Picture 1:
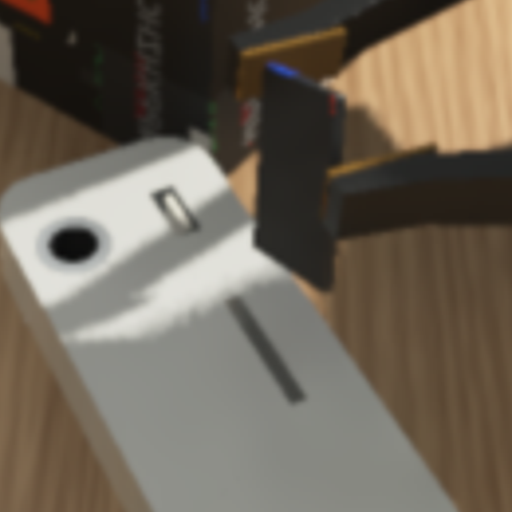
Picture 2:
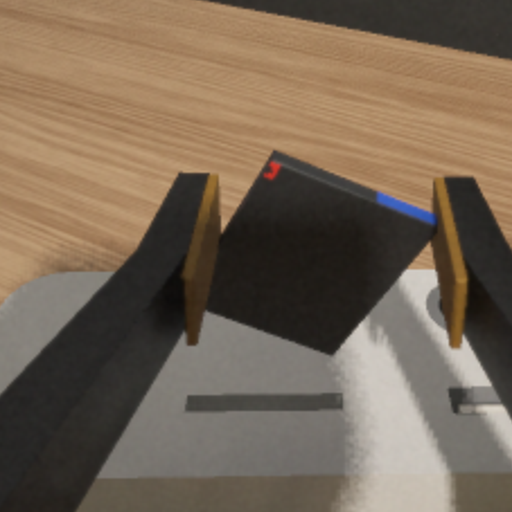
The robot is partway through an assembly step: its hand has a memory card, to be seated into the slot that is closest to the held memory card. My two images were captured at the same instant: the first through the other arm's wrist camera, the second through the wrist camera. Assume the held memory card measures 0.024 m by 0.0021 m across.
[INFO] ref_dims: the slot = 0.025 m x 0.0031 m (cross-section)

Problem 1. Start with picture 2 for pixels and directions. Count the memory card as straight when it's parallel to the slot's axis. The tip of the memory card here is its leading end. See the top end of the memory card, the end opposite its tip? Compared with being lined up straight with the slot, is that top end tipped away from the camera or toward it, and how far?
Toward the camera, 18 degrees.
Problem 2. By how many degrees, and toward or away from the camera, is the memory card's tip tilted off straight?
18 degrees, away from the camera.
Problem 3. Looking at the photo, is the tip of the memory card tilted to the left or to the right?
To the left.
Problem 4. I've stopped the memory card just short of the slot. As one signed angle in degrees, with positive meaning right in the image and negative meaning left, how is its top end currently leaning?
24°
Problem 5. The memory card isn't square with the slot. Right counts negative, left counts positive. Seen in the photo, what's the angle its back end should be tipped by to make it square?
24°
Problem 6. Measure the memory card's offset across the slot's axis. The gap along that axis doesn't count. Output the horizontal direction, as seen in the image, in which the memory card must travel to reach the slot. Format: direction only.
right
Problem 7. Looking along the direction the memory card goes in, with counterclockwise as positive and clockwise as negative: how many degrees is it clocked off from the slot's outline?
-2°
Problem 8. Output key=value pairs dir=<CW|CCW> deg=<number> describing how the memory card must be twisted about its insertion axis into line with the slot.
dir=CCW deg=2
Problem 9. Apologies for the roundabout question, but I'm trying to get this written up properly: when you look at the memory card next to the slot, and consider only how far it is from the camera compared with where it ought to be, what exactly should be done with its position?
Move it farther from the camera
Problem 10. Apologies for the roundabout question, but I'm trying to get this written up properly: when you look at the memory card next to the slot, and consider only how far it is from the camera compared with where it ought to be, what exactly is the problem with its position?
It's too close to the camera
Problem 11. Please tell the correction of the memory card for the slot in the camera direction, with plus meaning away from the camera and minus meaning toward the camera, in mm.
+3.7 mm
